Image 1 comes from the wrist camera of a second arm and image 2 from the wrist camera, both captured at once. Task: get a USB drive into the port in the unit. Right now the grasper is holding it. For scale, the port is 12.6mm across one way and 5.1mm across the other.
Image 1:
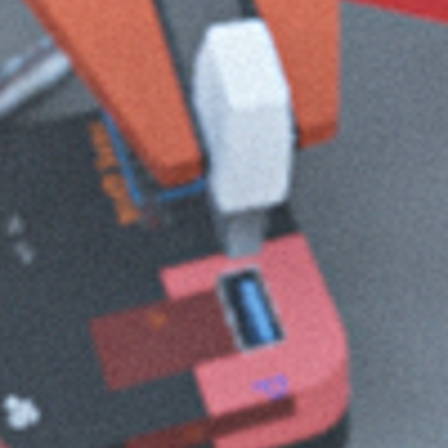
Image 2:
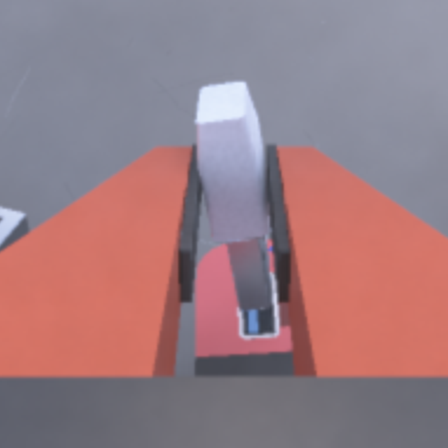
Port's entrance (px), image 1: (250,308)
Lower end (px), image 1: (232,219)
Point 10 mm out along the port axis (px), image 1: (244,255)
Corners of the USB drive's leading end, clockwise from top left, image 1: (202,183), (237,177), (262,255), (226,262)
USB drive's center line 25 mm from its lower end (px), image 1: (245,90)
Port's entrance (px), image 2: (257,303)
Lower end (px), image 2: (255,284)
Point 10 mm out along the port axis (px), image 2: (254,256)
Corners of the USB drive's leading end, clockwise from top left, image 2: (240,261), (269,258), (271,309), (239,313)
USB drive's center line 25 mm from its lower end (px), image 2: (227,131)
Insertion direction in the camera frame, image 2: [0.05, 0.87, 0.49]
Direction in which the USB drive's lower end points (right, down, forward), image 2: [0.16, 0.93, 0.34]
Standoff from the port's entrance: 10.2 mm
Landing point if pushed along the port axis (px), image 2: (258,333)
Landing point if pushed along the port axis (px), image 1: (238,273)

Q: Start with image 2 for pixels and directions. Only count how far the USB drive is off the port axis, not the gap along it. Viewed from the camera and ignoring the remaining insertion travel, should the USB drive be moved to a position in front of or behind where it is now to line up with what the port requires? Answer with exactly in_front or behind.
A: behind

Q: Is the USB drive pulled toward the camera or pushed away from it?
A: pulled

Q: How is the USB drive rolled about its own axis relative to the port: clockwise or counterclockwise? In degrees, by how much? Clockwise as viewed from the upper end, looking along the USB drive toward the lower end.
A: Clockwise, 2°

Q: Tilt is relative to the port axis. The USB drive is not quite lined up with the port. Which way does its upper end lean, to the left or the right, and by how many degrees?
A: To the left, 6°

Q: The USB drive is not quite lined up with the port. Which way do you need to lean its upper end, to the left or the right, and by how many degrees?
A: To the right, 6°

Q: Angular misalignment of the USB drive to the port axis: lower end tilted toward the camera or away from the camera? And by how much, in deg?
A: Toward, 9°

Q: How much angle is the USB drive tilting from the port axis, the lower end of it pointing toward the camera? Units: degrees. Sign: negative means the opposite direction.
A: 9

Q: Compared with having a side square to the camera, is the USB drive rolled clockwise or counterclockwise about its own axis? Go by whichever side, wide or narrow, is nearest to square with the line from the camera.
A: Clockwise

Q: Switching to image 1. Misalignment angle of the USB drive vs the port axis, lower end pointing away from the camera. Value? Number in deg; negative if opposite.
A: 8

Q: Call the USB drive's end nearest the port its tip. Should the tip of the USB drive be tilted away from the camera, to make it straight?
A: No
